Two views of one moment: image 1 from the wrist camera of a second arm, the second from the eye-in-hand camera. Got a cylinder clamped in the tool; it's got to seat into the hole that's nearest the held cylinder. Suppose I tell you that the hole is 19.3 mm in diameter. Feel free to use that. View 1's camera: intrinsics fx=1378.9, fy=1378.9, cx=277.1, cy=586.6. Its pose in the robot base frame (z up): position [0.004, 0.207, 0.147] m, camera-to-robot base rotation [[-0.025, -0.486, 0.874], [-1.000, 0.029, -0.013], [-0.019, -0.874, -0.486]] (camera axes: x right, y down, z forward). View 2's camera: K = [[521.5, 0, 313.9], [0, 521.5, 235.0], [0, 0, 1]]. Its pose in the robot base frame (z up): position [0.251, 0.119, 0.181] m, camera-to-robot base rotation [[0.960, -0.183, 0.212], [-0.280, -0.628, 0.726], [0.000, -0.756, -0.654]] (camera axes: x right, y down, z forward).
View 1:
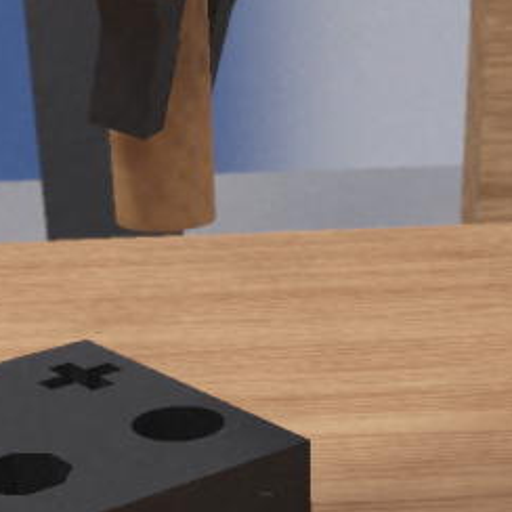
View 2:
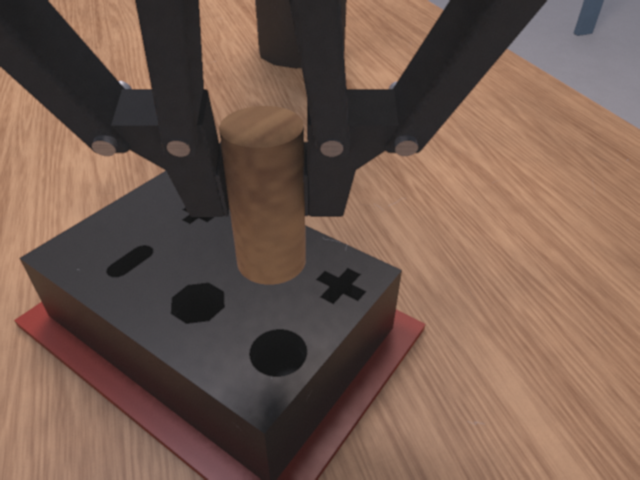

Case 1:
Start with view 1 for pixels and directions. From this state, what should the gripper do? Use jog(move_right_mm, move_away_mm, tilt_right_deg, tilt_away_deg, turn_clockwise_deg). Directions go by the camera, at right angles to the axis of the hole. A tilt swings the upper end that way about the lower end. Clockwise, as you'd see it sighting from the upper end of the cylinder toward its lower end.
jog(0.1, 0.0, 0, 0, 0)
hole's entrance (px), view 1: (178, 423)
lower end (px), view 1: (166, 218)
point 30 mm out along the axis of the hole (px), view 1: (170, 280)
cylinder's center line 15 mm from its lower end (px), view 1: (161, 137)
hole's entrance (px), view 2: (278, 352)
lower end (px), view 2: (271, 259)
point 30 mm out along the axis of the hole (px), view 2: (273, 289)
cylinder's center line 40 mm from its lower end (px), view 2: (262, 132)
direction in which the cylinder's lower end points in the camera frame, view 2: [0.00, 0.76, 0.66]
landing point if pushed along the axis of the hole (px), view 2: (278, 351)
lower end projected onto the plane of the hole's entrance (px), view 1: (178, 423)
